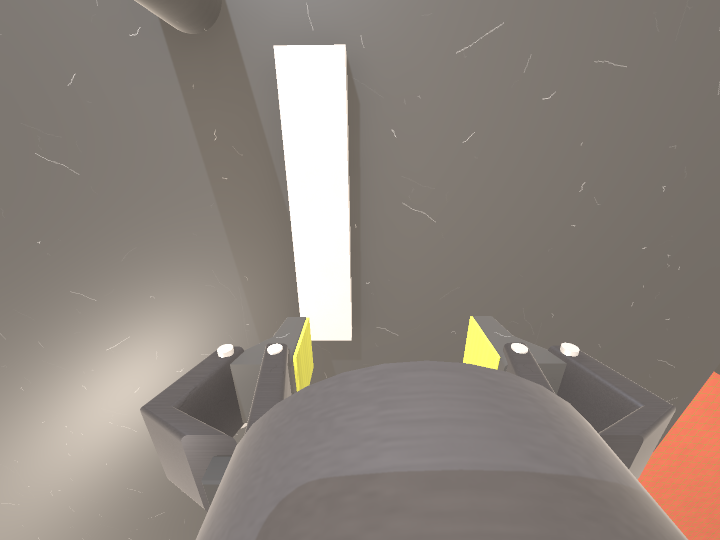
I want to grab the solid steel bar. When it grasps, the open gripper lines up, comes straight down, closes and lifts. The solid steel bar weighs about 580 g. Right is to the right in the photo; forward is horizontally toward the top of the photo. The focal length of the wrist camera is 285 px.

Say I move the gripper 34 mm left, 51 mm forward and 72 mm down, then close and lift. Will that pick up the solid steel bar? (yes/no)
yes
